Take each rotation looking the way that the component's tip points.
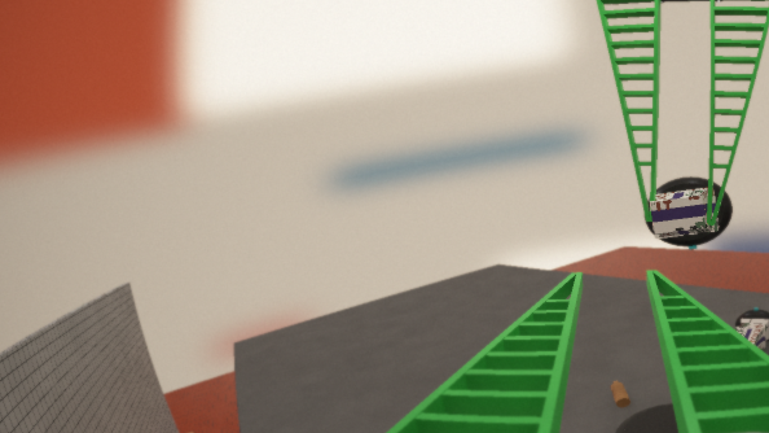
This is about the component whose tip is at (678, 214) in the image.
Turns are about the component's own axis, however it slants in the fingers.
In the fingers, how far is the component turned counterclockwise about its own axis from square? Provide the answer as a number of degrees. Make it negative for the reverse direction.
-10
